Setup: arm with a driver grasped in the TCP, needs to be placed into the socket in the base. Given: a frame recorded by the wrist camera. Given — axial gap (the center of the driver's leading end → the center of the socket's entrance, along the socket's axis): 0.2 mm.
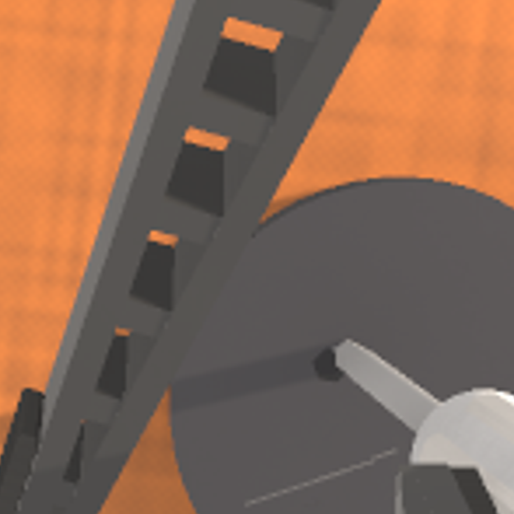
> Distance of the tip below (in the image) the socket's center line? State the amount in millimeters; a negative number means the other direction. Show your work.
Tip at (348, 355), socket at (331, 365)
Gap along the axis ≈ 0.2 mm
Pushed straight in, it lands at (348, 354)
Its miss has a component of 10.7 px toward the top of the picture
Scale that way ≈ 8.15 px/mm
Offset = 10.7 / 8.15 = 1.3 mm
So: -1.3
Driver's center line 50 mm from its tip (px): (423, 413)
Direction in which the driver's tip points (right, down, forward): [0.00, -0.20, 0.98]
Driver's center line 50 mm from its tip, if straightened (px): (396, 441)
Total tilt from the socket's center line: 4°
